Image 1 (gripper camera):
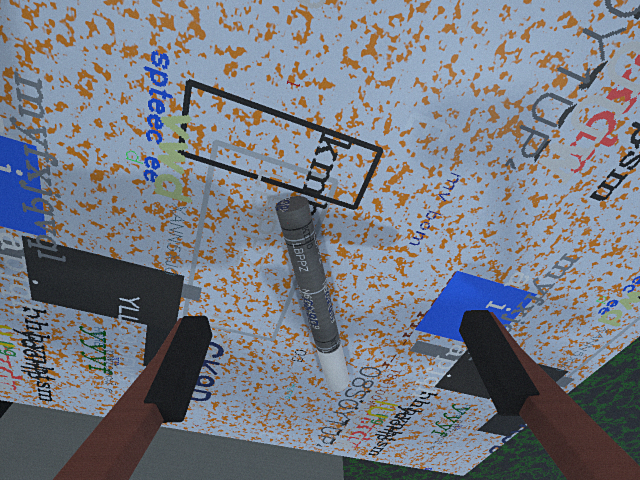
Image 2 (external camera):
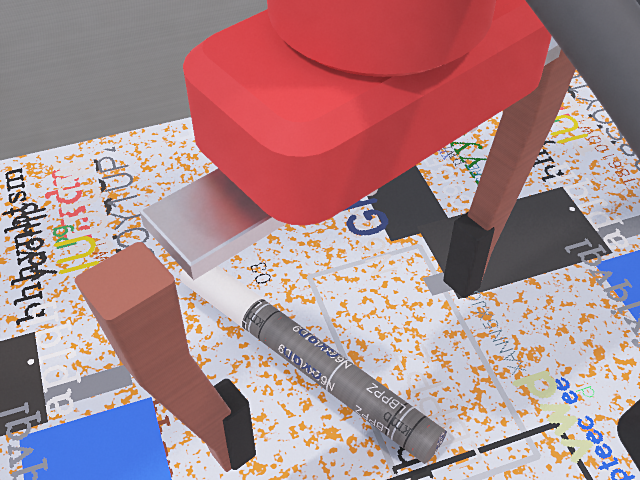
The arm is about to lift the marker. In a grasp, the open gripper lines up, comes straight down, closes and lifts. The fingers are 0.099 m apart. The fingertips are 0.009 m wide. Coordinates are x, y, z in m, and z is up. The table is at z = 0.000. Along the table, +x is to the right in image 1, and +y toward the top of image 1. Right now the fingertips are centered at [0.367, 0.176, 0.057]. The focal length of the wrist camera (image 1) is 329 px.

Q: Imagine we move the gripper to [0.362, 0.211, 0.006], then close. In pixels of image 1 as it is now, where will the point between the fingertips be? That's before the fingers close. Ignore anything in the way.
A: [321, 189]

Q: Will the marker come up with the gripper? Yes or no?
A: No
